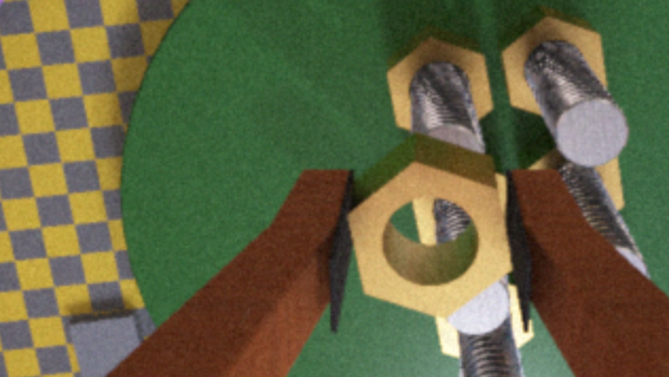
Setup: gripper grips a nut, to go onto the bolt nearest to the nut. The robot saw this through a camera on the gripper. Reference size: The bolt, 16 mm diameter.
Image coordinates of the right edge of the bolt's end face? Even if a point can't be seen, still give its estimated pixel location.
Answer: [482, 156]

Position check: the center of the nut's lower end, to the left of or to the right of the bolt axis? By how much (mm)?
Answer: Left, 4 mm

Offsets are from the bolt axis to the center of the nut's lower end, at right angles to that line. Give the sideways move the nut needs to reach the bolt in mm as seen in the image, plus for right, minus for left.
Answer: +4 mm

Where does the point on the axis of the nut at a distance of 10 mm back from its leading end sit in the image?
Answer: [430, 231]

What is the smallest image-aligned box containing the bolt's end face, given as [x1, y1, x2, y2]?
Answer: [414, 127, 482, 191]

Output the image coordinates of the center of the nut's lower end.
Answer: [430, 204]

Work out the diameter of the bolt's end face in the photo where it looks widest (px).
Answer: 69 px

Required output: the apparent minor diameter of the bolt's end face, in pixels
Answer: 64 px

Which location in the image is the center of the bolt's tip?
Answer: [448, 159]

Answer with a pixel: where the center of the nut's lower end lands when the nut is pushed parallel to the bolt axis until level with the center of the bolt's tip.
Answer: [427, 159]

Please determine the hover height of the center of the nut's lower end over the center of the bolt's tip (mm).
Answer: 20 mm

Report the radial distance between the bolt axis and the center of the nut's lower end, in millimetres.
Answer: 4 mm
